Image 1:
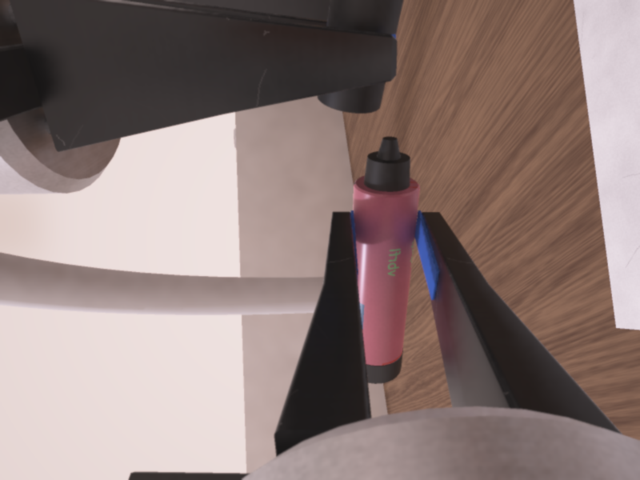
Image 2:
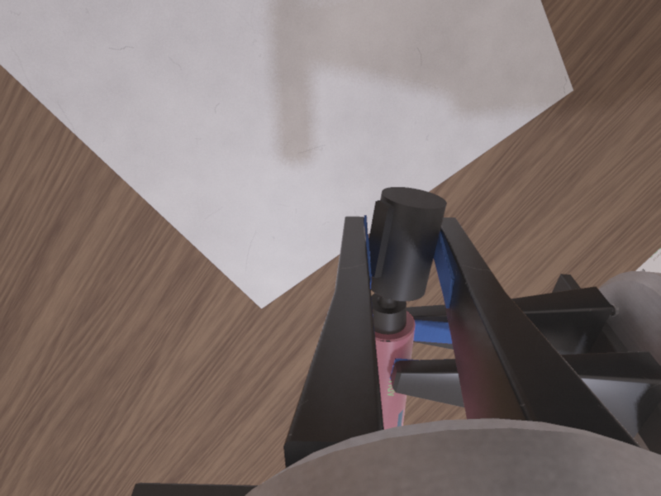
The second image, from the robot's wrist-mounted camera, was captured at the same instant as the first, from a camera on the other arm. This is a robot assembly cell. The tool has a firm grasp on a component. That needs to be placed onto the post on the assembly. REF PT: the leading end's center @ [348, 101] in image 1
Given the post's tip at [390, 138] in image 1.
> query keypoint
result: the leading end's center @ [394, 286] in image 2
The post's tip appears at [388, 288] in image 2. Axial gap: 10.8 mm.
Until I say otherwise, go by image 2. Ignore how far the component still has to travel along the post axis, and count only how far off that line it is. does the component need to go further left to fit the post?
yes

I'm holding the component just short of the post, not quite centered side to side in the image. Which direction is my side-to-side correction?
Leftward.

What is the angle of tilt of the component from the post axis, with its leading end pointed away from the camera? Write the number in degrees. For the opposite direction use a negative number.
-9

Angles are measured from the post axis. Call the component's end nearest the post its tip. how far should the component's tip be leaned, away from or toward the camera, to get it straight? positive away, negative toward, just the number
+9°

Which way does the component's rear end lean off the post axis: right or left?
Right

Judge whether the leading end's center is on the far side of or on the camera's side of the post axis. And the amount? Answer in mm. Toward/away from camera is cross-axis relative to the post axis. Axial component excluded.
12.8 mm to the camera's side
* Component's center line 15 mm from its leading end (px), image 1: [357, 48]
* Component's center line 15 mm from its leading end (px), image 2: [404, 242]
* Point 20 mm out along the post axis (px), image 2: [392, 239]
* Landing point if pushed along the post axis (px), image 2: [392, 312]
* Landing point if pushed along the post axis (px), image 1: [347, 137]
